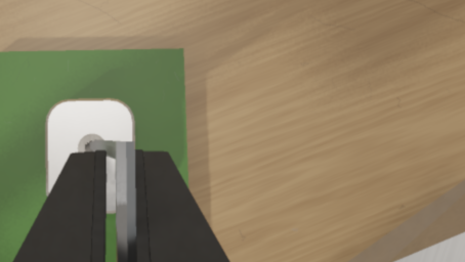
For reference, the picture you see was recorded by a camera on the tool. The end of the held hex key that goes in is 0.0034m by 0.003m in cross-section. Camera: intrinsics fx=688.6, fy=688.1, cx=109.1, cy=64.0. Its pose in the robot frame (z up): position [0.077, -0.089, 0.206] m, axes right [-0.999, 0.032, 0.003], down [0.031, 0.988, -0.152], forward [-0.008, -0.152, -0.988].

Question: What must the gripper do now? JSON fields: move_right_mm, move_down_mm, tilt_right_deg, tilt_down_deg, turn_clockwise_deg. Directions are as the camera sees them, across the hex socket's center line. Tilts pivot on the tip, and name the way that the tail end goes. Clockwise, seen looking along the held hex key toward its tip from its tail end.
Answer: {"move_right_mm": -0.9, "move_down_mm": 0.6, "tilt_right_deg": -5, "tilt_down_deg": -3, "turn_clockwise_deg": 0}
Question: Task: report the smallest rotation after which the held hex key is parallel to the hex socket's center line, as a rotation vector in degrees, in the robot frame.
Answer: [3, 4, 0]
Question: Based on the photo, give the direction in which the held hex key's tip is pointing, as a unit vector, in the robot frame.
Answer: [0.08, -0.05, -1.00]
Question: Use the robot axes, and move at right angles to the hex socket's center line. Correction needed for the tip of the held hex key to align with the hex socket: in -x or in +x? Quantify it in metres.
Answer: 0.001 m +x
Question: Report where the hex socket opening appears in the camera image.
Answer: [92, 148]
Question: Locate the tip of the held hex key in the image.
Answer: [95, 145]
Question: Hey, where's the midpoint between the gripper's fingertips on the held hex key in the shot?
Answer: [119, 162]
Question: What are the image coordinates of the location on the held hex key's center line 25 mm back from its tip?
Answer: [102, 147]
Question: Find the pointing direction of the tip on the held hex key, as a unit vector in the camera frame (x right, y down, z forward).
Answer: [-0.08, 0.10, 0.99]
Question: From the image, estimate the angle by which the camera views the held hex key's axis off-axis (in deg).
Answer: 4
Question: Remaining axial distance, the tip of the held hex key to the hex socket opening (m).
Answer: Unclear from nearly end-on: roughly 0.000 to 0.014 m. A side view would help.
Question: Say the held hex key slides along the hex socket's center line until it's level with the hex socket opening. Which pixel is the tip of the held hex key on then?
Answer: [95, 145]
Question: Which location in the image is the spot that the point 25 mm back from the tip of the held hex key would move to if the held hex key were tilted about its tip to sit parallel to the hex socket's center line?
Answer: [93, 142]
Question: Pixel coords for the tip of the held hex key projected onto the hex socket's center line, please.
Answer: [92, 147]
